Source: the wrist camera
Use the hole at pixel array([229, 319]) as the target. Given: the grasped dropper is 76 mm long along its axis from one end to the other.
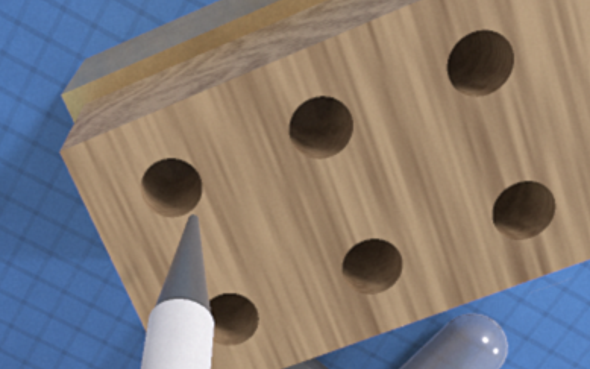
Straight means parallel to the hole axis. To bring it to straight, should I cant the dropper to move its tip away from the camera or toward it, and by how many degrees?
Tip away from the camera, 17°
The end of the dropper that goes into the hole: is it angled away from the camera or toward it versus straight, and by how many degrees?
Toward the camera, 17°
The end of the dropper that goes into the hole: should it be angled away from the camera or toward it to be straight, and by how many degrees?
Away from the camera, 17°
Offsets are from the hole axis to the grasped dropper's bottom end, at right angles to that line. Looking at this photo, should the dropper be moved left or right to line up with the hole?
It should be moved right.
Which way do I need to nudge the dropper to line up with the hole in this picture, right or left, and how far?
Right, 5.4 mm
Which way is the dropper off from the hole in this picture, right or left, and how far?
Left, 5.4 mm
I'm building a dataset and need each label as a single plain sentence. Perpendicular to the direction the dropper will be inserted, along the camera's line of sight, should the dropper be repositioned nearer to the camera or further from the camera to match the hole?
It should be repositioned further from the camera.
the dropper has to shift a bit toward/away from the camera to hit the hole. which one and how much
away, 25.7 mm
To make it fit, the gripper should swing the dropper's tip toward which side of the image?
Left
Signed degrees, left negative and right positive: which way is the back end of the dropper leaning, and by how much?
-6°
